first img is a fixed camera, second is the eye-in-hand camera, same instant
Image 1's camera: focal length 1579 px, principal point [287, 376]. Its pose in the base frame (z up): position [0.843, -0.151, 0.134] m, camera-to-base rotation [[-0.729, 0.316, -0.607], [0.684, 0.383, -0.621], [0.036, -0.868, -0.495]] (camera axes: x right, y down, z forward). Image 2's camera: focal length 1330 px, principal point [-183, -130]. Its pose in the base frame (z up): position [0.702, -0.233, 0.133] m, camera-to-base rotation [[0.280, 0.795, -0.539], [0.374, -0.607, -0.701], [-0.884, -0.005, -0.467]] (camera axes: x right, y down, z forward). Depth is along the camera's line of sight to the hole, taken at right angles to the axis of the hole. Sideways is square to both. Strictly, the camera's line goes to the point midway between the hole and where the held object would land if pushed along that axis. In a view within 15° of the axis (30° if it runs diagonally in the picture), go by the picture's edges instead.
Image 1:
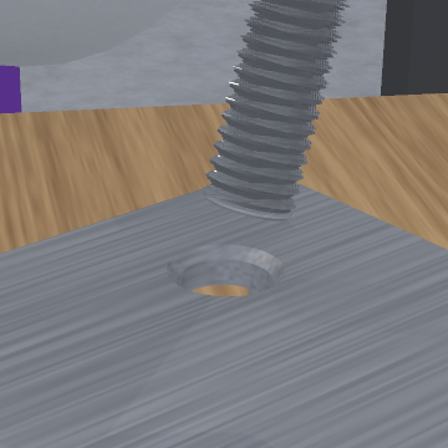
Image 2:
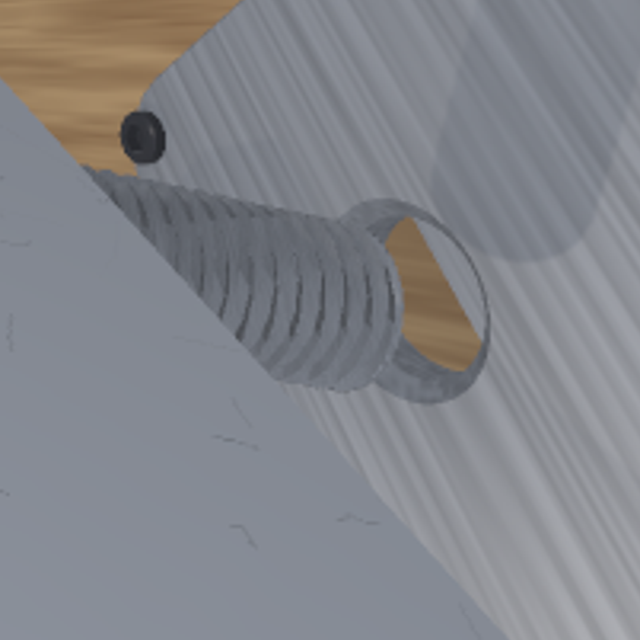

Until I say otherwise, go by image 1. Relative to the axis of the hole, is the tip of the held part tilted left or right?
Left
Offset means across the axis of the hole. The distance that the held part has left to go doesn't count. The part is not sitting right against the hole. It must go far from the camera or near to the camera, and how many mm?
Far from the camera, by 4.9 mm.
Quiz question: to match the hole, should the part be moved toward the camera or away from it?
Away from it
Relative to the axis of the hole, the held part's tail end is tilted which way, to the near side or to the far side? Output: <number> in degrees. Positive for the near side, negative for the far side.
-11.4
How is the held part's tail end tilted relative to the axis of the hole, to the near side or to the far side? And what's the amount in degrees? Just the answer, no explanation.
11.4° to the far side
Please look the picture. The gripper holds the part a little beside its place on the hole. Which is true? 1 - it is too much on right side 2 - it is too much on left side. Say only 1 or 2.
1
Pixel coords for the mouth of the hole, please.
[225, 269]
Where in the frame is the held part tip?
[246, 206]
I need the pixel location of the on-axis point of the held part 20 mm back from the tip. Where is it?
[277, 88]
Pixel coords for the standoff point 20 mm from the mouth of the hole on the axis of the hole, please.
[227, 161]
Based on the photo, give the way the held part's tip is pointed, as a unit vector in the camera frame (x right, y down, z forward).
[-0.26, 0.92, 0.30]
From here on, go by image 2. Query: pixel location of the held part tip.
[346, 306]
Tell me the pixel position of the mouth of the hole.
[400, 299]
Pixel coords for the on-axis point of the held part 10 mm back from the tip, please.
[260, 290]
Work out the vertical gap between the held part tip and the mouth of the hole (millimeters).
14.1
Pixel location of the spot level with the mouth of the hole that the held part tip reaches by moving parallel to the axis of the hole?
[444, 285]
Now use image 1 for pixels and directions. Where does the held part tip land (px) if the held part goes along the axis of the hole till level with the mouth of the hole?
[244, 282]
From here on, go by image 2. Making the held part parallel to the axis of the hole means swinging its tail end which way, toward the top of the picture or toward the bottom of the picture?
Down
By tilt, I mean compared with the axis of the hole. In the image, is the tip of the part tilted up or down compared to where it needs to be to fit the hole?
down
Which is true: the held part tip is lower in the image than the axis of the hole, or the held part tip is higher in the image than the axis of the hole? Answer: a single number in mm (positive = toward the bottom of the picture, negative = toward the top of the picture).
-0.4
